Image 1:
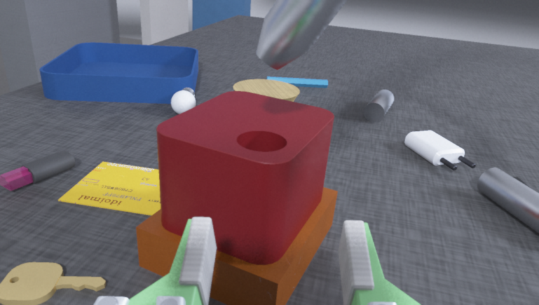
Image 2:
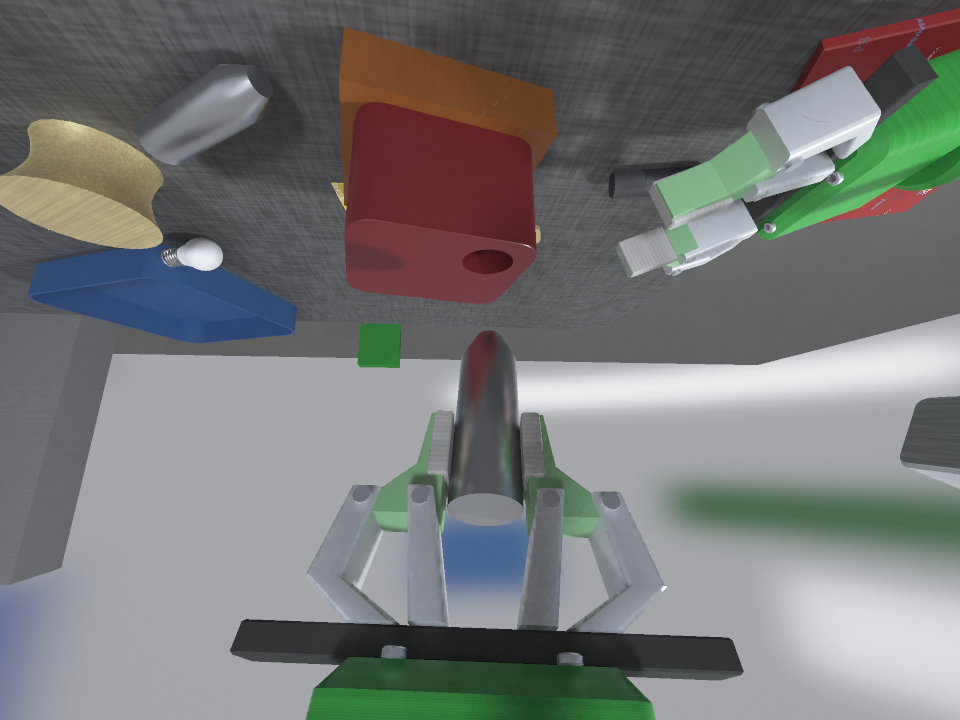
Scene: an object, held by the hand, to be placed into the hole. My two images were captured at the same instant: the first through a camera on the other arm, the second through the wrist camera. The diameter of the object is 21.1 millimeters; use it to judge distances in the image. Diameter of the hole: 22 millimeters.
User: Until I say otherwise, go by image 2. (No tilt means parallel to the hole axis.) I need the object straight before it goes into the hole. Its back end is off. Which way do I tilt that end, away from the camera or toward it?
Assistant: Away from the camera.
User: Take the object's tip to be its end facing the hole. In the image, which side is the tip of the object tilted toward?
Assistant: Right
